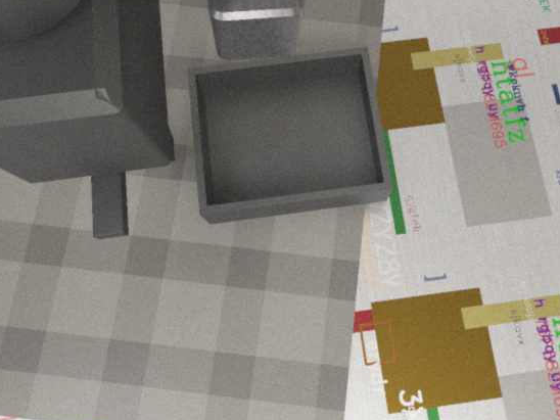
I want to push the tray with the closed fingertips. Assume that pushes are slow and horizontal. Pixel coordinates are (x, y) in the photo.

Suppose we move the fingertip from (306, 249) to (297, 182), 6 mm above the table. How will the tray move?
It slides along with almost no turn.
